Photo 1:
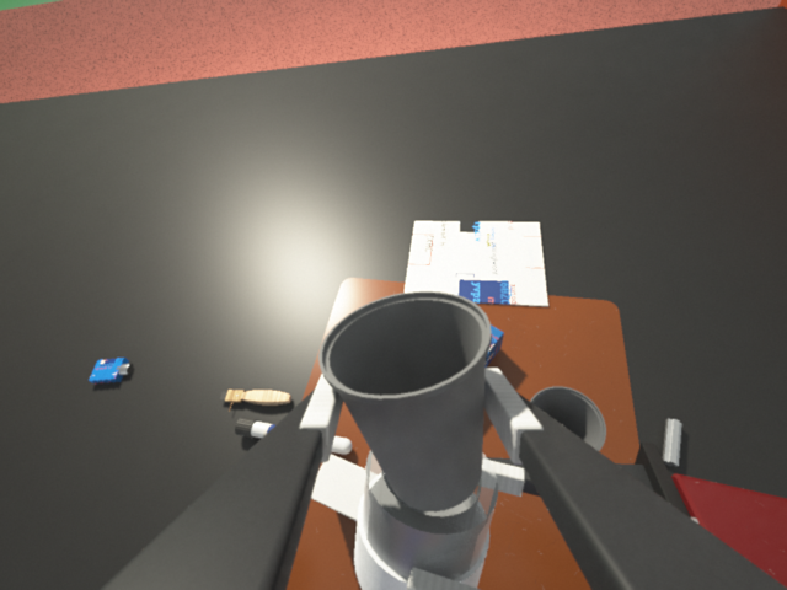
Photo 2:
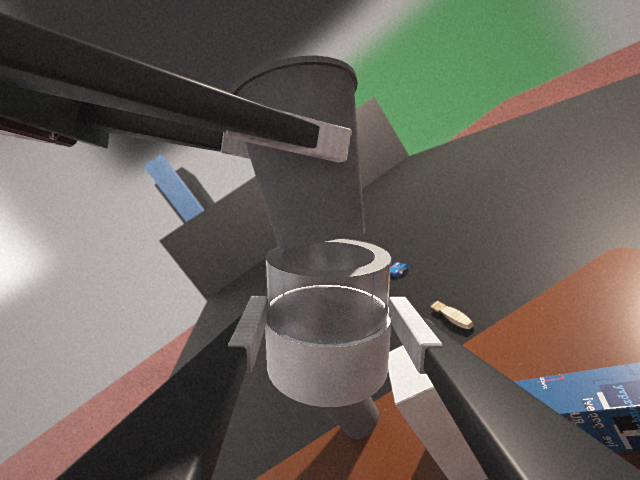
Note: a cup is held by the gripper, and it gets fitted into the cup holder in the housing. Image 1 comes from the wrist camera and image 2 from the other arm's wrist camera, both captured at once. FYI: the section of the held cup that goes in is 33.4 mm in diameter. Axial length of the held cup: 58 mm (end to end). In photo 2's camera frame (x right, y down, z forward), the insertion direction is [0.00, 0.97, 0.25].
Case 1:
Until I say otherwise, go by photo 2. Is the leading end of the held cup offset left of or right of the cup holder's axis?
left
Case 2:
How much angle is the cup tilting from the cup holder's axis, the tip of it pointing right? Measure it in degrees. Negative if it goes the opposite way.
11
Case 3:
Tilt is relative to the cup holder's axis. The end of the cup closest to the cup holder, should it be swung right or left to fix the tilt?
It should be swung left.
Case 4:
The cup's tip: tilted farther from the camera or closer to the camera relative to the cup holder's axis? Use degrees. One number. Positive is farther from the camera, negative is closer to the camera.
-15
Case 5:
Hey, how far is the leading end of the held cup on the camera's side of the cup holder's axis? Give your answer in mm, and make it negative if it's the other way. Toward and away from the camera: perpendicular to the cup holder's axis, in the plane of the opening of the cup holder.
0.8
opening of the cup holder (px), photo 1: (431, 470)
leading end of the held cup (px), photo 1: (434, 465)
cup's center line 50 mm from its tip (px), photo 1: (407, 355)
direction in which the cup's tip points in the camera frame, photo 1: [0.21, 0.86, 0.46]
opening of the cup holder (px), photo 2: (327, 254)
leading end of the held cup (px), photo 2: (321, 241)
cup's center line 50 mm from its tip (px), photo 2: (297, 114)
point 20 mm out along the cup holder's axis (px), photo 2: (328, 203)
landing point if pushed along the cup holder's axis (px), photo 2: (321, 254)
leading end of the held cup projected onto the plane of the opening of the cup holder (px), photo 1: (432, 476)
